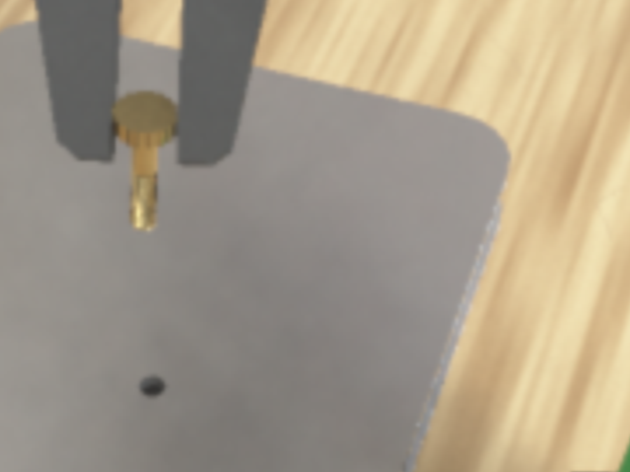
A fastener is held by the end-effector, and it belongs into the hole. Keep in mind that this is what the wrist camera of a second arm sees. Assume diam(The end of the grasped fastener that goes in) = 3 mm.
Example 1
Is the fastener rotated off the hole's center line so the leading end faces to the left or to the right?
left
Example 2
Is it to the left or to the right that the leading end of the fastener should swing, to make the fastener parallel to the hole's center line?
right
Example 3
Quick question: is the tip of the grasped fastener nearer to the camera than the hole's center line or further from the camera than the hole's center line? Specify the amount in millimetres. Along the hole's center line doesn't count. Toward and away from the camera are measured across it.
1.9 mm further
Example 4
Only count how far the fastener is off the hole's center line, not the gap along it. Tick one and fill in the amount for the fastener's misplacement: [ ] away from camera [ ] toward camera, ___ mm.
Away from camera, 1.9 mm
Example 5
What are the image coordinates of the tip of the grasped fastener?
(143, 222)
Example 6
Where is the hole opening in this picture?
(152, 386)
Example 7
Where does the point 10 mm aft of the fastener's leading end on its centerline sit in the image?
(144, 153)
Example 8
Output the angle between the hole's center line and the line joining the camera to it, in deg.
39
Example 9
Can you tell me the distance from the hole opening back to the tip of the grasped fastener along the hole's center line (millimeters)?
26.9
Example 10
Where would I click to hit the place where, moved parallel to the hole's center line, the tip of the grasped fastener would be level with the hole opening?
(153, 374)
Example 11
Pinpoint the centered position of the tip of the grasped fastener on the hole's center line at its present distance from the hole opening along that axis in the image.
(142, 234)
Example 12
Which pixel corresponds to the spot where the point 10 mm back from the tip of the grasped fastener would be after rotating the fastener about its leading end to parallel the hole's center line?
(138, 156)
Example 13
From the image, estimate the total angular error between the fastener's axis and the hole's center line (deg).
4
